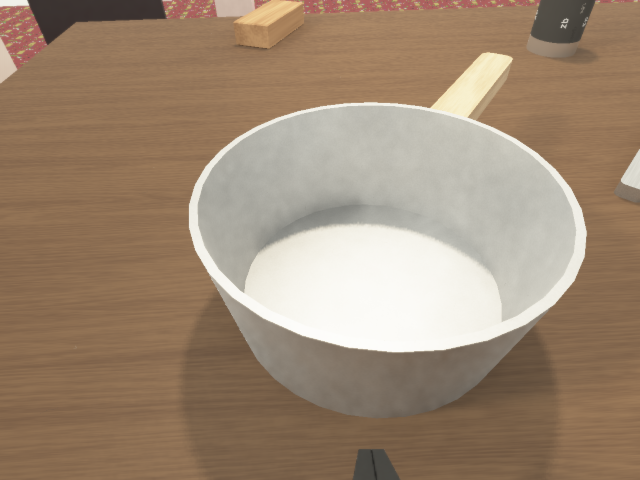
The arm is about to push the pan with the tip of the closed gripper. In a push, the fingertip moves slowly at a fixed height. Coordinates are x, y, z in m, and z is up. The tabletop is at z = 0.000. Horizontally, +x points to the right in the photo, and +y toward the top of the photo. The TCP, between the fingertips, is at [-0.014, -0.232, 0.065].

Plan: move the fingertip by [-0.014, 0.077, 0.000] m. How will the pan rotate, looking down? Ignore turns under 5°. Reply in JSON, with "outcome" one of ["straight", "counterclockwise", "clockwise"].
{"outcome": "clockwise"}

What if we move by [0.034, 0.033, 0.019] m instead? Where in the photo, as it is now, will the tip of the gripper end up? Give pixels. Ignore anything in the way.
[487, 309]
